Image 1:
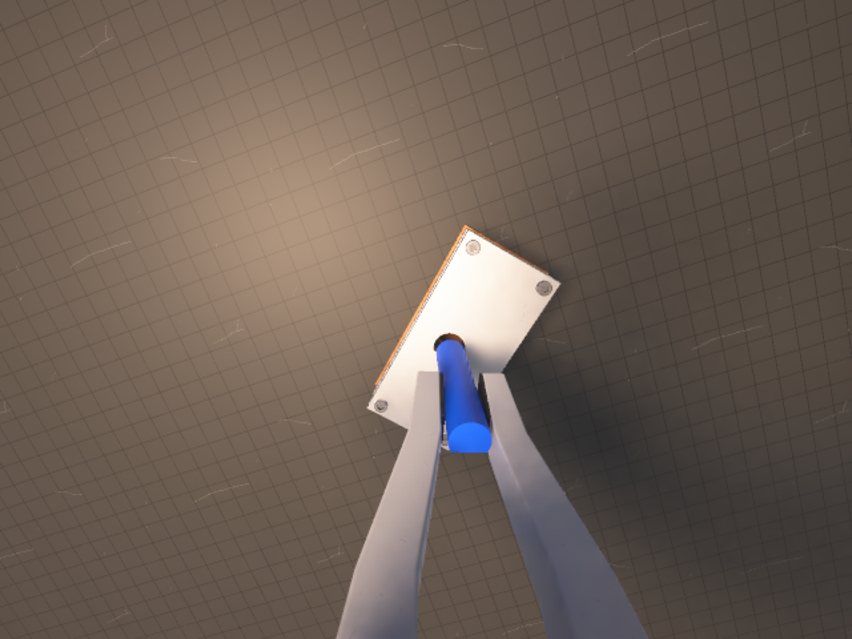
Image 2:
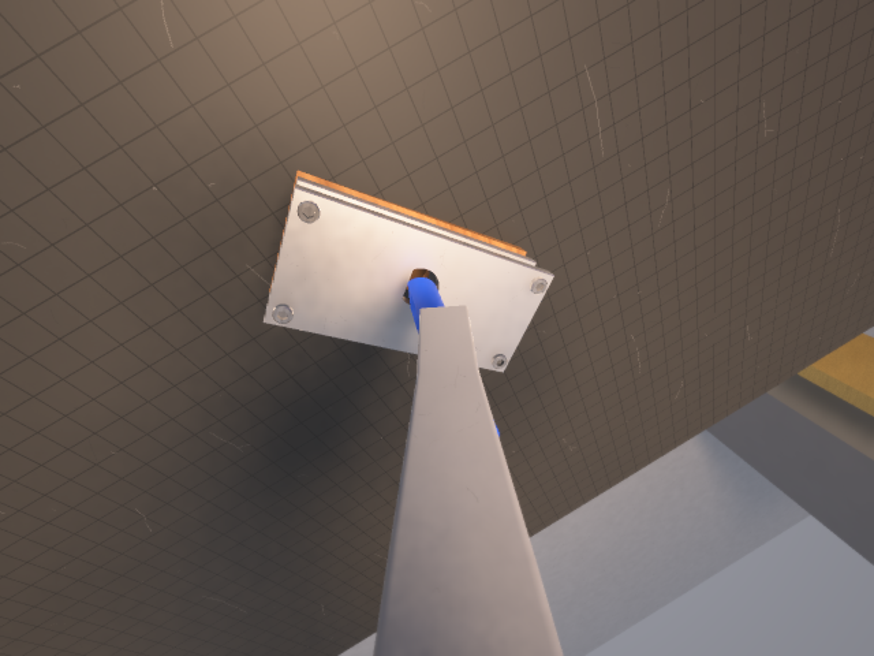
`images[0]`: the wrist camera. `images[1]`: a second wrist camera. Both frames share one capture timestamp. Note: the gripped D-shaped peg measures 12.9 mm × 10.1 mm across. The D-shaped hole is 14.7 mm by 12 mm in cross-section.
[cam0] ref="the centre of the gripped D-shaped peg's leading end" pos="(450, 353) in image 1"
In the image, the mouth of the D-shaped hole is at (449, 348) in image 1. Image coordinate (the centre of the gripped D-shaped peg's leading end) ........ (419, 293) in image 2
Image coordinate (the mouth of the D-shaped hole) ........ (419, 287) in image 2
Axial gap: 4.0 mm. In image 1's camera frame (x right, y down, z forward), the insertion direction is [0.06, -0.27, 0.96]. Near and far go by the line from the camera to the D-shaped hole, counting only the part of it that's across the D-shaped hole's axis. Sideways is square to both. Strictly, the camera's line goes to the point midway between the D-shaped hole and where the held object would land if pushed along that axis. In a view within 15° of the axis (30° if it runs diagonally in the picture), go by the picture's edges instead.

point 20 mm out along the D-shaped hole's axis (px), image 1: (449, 364)
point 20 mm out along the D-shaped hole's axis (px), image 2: (432, 312)
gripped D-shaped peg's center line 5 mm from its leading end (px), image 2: (421, 301)
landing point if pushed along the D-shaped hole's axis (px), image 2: (417, 289)
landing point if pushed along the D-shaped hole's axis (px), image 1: (450, 350)
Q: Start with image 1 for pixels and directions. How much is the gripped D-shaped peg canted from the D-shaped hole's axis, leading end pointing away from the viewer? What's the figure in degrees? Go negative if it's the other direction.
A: -3
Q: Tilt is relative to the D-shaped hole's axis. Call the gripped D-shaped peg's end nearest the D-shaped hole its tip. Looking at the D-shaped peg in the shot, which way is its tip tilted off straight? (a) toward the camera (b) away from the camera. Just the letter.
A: a
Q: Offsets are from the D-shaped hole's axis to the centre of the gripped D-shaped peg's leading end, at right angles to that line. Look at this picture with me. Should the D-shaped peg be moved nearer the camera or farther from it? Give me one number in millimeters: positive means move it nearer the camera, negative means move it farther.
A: +0.9 mm
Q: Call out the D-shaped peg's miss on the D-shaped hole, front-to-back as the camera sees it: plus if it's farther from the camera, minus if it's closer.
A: +0.9 mm
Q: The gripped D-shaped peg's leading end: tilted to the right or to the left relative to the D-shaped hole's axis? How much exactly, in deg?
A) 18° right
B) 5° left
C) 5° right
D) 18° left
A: B
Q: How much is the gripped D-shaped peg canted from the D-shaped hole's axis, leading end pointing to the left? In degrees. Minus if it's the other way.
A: +5
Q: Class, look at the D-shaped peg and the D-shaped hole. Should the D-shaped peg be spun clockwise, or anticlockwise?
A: clockwise
